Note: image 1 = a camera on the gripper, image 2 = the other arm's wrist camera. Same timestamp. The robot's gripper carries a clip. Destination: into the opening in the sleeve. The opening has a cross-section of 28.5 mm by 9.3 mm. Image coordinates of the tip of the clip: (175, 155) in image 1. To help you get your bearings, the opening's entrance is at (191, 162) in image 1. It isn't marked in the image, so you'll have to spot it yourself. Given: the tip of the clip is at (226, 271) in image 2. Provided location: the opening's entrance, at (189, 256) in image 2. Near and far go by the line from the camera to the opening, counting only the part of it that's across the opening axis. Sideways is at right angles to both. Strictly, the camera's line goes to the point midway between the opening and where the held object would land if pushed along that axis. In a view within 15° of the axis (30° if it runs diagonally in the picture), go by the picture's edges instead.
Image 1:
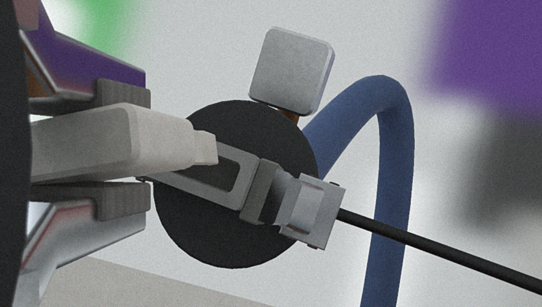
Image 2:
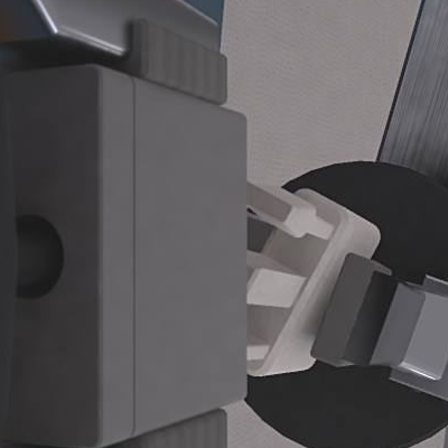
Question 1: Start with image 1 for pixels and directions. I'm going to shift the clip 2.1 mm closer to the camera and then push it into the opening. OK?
No. Tilt the clip's tail end 8.2° up in the image and 5.7° closer to the camera, pivoting on its tip. Turn it 27.2° clockwise, as seen from its tail end. Then make that move, and push it straight in.
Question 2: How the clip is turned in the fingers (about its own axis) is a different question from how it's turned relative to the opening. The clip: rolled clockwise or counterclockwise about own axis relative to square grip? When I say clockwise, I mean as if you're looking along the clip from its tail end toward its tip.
counterclockwise
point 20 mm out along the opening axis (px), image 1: (164, 151)
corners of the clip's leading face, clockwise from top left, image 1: (134, 148), (215, 134), (218, 164), (137, 176)
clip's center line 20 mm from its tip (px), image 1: (131, 152)
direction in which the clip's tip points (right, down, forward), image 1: [0.27, 0.05, 0.96]
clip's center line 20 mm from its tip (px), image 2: (281, 281)
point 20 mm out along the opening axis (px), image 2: (272, 256)
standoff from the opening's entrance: 7.9 mm
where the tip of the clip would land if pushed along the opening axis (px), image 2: (190, 273)
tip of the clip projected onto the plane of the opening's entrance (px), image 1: (184, 159)
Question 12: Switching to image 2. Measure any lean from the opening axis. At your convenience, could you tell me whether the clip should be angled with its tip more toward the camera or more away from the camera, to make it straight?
Away
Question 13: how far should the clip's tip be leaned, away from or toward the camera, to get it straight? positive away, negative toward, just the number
+8.2°
